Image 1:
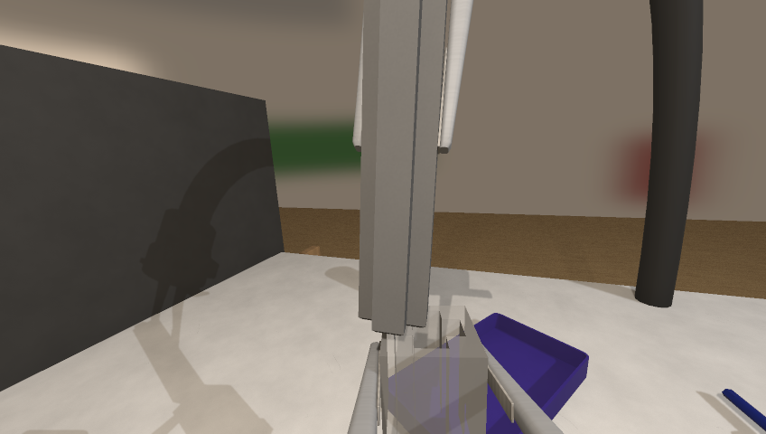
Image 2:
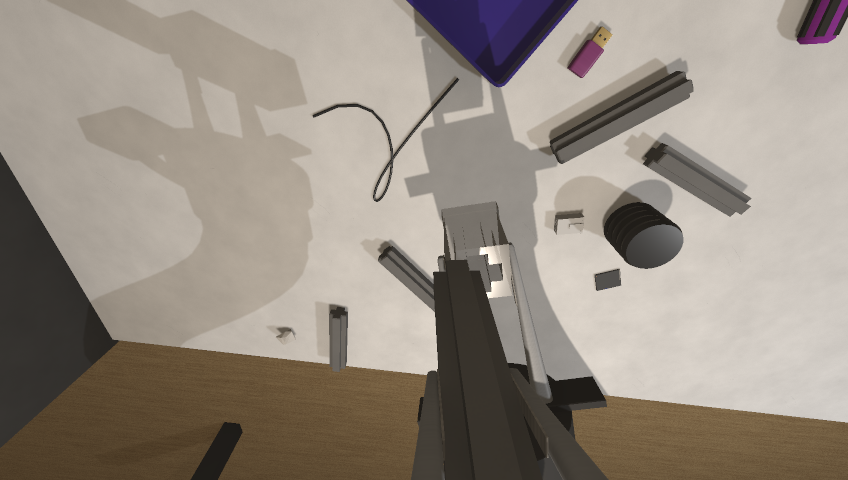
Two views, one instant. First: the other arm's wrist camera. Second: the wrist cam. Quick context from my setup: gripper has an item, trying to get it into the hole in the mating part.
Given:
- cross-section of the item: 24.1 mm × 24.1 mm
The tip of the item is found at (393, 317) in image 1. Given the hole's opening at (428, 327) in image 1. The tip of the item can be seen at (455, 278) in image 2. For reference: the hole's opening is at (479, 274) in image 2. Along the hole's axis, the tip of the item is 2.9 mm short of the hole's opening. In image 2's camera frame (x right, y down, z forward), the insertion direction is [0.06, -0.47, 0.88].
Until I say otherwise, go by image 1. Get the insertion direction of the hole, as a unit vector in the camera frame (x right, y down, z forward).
[0.04, 0.98, 0.17]

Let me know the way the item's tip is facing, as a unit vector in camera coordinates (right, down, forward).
[-0.03, 0.98, 0.17]

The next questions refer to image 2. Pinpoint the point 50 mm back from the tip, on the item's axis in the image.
(468, 351)

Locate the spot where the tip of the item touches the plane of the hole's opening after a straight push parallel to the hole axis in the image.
(455, 275)

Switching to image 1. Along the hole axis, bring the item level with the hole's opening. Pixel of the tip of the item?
(394, 324)

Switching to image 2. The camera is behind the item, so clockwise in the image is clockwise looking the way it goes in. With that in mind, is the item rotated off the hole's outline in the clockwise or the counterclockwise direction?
It's rotated off in the clockwise direction.

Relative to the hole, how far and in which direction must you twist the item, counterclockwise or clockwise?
Twist it 8° counterclockwise.

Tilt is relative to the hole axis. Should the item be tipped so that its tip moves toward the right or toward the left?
Its tip should move toward the right.

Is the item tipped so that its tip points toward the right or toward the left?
Its tip points toward the left.

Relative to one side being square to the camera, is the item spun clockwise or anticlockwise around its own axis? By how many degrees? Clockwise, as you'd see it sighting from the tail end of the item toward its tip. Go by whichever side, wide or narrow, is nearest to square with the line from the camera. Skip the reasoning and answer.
Clockwise, 9°

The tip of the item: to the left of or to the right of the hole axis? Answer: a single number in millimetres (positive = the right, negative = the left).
-12

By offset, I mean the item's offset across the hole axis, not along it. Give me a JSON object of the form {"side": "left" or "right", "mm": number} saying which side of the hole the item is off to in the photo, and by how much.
{"side": "left", "mm": 12}

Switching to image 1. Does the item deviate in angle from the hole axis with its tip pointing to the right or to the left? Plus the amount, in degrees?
Left, 4°
